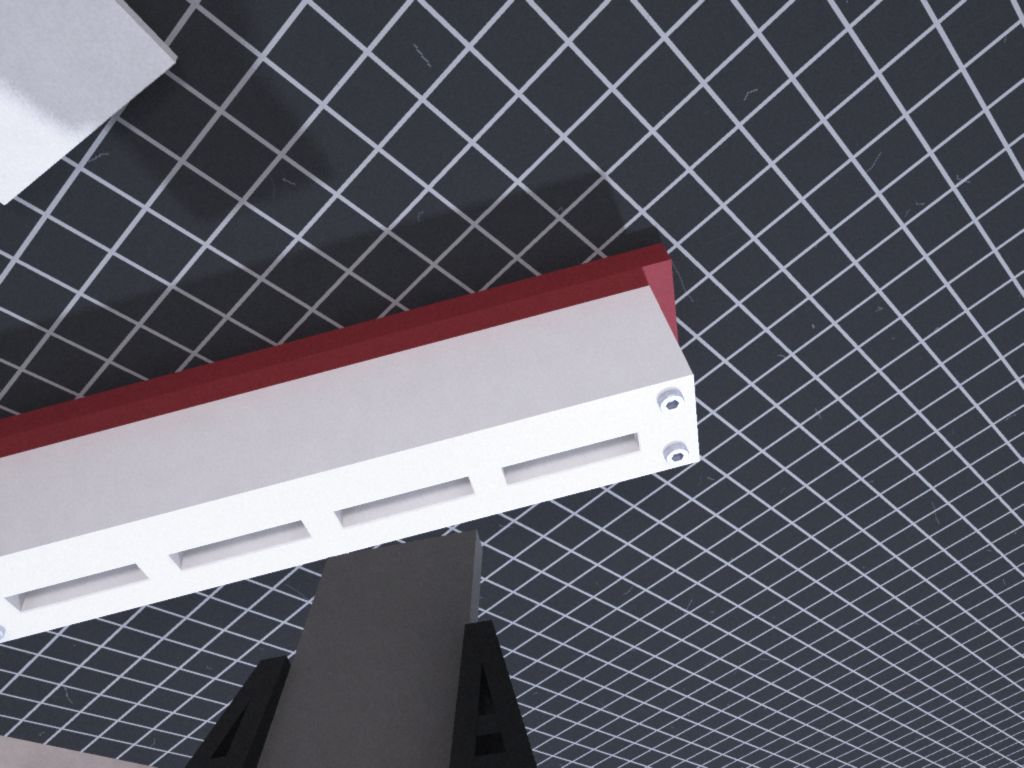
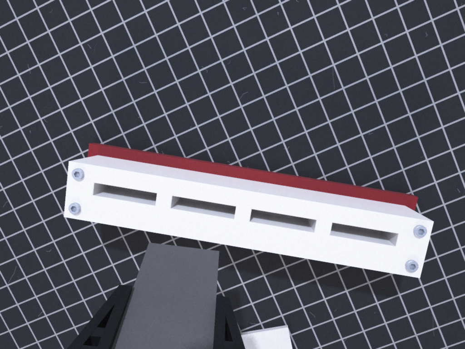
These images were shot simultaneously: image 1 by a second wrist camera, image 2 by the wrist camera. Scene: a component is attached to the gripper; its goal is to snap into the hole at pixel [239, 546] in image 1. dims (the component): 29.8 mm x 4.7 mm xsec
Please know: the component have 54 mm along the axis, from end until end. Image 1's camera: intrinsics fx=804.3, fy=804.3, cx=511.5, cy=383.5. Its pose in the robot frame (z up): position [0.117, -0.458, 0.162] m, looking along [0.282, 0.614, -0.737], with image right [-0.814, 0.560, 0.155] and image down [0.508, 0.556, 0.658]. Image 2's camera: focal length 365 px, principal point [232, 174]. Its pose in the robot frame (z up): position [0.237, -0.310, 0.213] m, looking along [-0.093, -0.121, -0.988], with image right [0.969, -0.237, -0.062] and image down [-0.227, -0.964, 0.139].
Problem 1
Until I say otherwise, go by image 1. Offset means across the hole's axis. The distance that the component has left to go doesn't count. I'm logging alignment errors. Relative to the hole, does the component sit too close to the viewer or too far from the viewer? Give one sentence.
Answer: It sits too close to the viewer.
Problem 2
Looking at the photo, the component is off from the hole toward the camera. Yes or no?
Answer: Yes
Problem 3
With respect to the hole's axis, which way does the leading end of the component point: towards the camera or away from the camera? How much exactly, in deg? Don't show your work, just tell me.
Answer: away, 14 deg
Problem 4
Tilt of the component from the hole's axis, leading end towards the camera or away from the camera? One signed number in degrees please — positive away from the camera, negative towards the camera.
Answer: 14
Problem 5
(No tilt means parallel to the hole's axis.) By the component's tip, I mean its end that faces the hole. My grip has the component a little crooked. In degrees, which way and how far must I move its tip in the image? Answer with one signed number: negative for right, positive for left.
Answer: 12°
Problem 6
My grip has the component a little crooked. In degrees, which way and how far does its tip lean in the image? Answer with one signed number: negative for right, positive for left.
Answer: -12°
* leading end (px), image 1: [405, 552]
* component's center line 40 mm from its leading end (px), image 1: [370, 720]
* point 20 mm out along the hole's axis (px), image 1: [231, 623]
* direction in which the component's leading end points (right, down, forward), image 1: [0.01, -0.44, 0.90]
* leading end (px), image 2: [183, 250]
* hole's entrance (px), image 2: [282, 221]
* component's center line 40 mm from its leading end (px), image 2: [168, 327]
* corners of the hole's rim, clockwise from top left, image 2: [251, 209], [316, 220], [314, 232], [249, 221]
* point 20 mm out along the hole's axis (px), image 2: [286, 233]
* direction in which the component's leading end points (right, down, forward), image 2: [0.01, -0.44, 0.90]
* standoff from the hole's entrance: 24 mm
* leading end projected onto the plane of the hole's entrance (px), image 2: [193, 233]
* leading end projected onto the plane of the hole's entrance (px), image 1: [398, 461]
